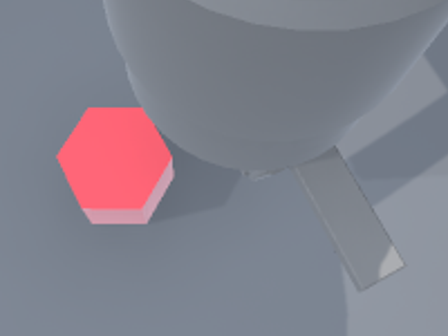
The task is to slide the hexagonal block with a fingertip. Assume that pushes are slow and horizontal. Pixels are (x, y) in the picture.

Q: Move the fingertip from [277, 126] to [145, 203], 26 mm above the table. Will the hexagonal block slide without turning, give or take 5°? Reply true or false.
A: false

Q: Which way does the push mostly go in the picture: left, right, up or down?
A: left
